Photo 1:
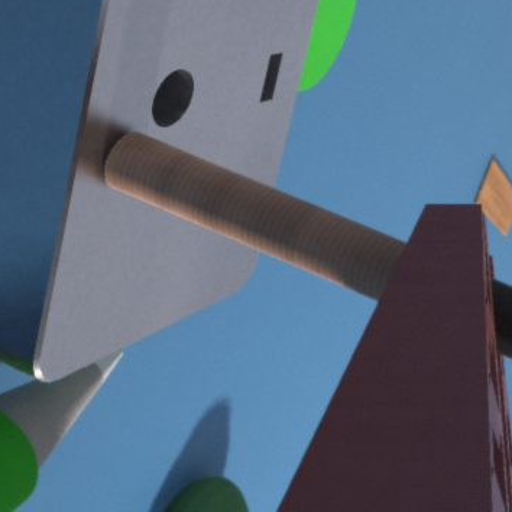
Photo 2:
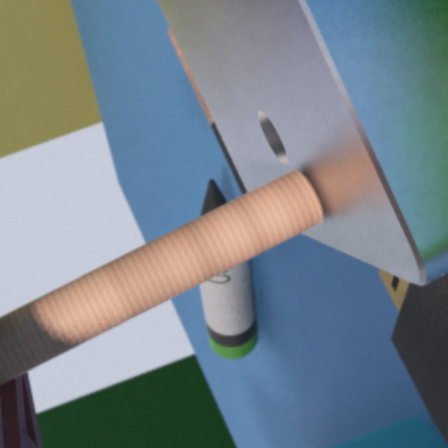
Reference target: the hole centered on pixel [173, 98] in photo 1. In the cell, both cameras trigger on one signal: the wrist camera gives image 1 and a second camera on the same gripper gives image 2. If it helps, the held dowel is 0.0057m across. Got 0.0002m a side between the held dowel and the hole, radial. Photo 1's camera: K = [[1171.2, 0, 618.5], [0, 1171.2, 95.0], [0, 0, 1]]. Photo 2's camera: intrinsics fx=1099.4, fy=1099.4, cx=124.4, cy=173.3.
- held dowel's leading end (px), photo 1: (124, 158)
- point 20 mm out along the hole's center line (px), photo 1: (348, 168)
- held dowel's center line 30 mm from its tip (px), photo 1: (400, 275)
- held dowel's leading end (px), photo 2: (310, 194)
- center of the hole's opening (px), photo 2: (272, 137)
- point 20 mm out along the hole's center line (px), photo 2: (93, 227)
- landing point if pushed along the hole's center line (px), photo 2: (311, 193)
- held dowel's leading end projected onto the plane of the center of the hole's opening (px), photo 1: (122, 158)
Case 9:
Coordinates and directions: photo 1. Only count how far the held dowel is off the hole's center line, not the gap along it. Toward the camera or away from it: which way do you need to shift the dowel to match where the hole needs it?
Away
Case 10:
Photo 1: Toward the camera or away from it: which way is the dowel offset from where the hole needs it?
Toward
